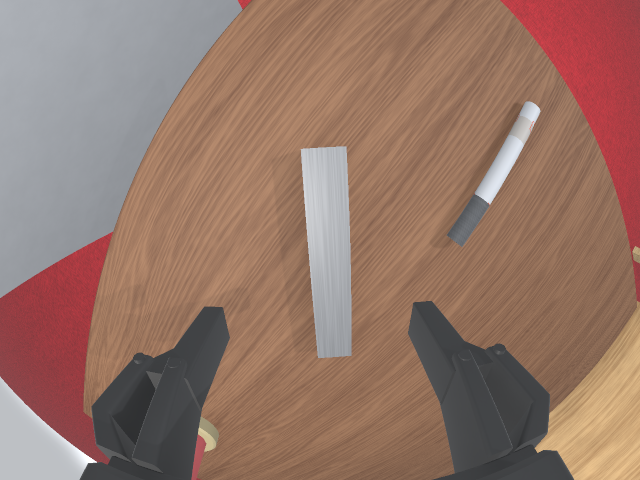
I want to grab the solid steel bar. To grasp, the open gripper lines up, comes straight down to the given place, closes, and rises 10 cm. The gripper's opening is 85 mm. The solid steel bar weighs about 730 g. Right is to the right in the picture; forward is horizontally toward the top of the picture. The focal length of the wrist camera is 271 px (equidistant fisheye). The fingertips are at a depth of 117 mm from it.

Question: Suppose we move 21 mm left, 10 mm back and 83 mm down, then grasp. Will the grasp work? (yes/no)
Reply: no

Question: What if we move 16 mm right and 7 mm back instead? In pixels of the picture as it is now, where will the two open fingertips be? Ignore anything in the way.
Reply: (262, 337) and (438, 328)

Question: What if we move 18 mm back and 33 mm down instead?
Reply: (246, 316) and (389, 312)
